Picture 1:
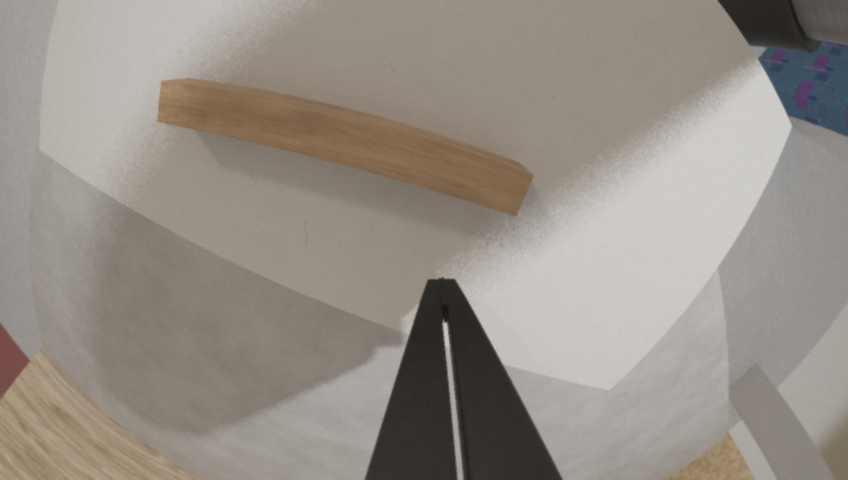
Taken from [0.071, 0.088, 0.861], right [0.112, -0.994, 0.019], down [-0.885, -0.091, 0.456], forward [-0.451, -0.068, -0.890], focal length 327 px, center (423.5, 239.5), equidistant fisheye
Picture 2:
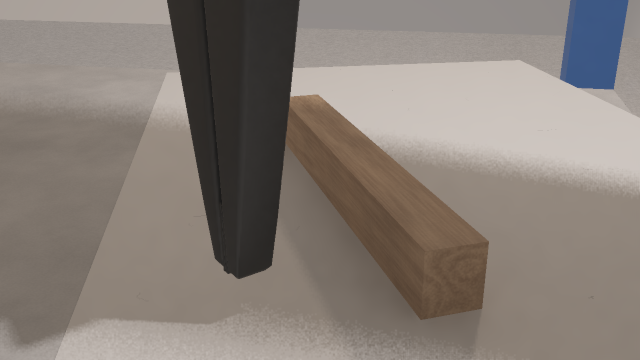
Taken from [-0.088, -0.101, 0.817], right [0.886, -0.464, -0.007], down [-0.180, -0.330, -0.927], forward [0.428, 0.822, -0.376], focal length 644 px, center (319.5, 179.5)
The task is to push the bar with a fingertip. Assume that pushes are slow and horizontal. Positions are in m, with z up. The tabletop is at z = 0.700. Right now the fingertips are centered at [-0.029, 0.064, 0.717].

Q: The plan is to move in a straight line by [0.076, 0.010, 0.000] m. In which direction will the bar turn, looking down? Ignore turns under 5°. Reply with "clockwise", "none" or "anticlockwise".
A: anticlockwise
